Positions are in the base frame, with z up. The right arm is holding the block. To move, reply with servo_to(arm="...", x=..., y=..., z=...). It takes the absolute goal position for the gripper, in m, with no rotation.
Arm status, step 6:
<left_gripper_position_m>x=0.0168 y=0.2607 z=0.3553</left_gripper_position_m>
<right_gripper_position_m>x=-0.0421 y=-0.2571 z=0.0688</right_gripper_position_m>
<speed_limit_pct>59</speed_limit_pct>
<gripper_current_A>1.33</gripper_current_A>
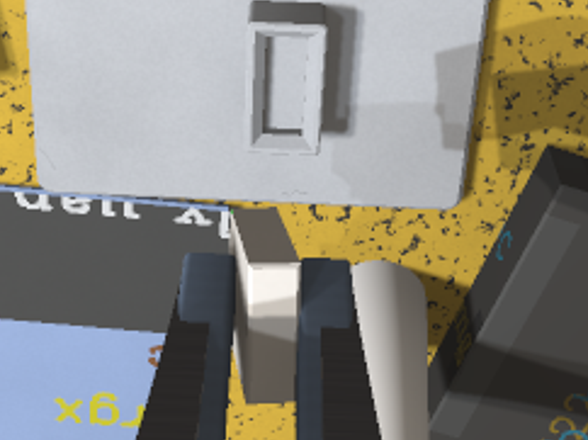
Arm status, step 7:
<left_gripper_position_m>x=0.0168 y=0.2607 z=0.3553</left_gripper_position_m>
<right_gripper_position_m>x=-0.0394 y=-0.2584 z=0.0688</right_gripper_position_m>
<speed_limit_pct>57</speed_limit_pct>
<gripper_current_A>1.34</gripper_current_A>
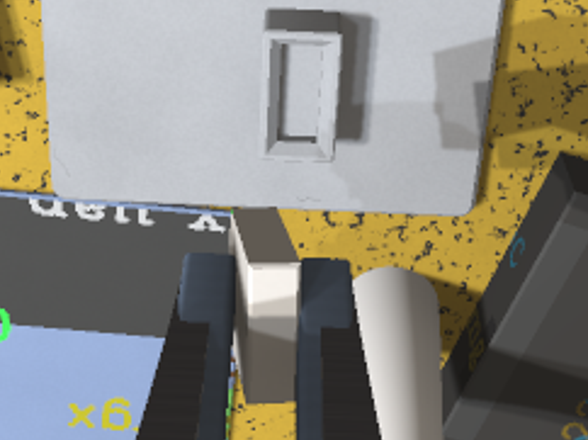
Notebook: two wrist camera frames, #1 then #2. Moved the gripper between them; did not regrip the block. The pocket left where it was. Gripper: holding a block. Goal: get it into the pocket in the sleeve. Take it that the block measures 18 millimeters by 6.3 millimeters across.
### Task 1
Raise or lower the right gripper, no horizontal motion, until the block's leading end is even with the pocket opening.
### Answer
servo_to(arm="right", x=-0.0394, y=-0.2584, z=0.0230)
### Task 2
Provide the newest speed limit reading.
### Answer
57%
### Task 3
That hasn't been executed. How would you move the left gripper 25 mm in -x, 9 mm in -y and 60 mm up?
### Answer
servo_to(arm="left", x=-0.0082, y=0.2517, z=0.4153)
